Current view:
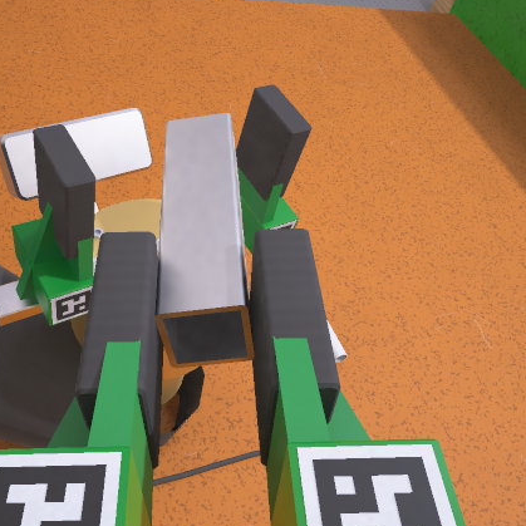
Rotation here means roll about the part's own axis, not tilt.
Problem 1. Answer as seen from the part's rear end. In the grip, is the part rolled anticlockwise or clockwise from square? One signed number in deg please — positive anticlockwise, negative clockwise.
8
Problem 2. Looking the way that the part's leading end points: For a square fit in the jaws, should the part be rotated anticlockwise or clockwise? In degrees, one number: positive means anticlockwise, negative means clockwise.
-8
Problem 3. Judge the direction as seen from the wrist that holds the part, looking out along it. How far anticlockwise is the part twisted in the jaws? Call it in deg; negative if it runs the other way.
8
